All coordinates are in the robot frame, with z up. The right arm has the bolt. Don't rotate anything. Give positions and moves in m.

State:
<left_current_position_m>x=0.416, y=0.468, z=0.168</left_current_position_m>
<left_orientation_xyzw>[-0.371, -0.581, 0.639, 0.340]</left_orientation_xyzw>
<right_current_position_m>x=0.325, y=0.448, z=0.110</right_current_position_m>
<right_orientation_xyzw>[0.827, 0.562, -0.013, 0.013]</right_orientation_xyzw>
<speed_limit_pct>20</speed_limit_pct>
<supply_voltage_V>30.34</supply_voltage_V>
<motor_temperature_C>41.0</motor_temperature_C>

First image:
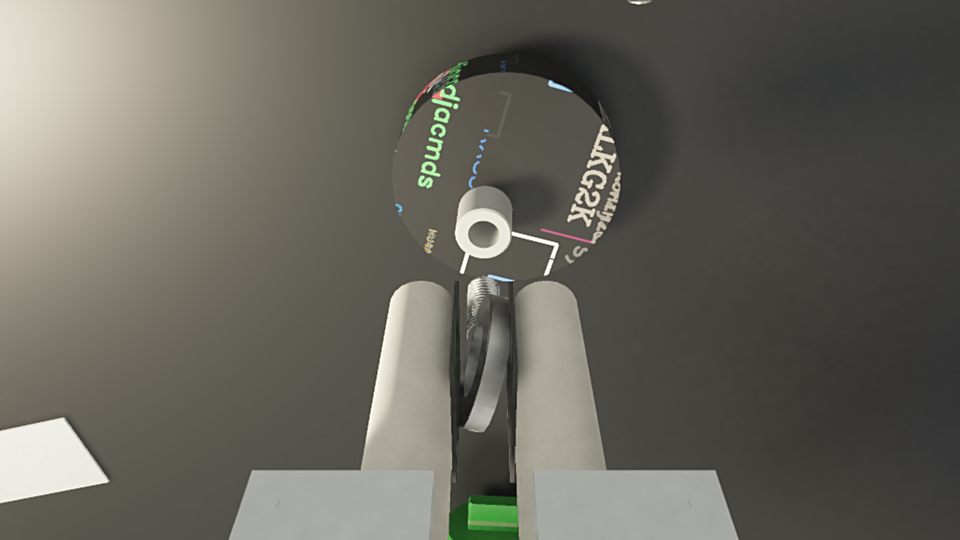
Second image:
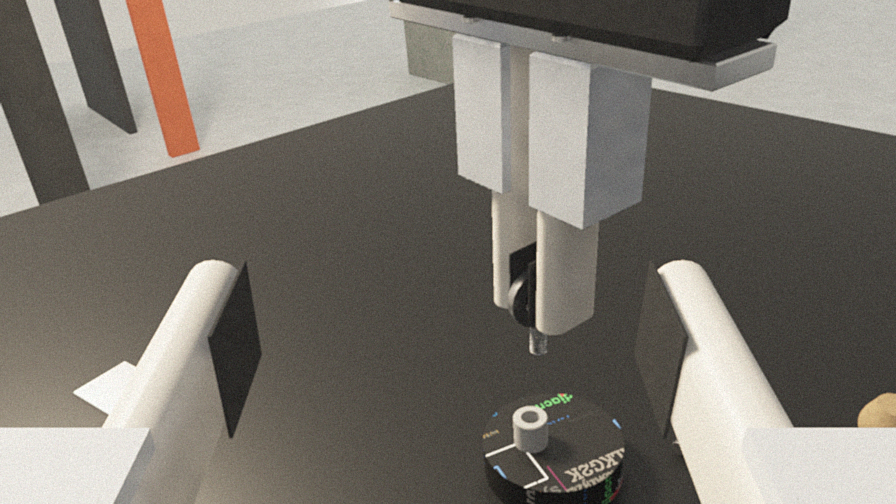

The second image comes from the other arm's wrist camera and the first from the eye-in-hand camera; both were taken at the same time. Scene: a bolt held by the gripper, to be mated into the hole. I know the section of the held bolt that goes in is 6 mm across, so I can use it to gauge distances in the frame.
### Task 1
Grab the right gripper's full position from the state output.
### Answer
x=0.325, y=0.448, z=0.110
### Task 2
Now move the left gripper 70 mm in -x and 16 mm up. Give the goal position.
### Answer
x=0.346, y=0.468, z=0.184
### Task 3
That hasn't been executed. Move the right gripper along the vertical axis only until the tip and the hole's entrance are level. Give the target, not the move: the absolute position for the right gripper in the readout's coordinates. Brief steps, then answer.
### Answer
Now at x=0.325, y=0.448, z=0.110
Move by x=0.000, y=0.000, z=-0.028
x: 0.325 + 0.000 = 0.325
y: 0.448 + 0.000 = 0.448
z: 0.110 - 0.028 = 0.082
=> x=0.325, y=0.448, z=0.082
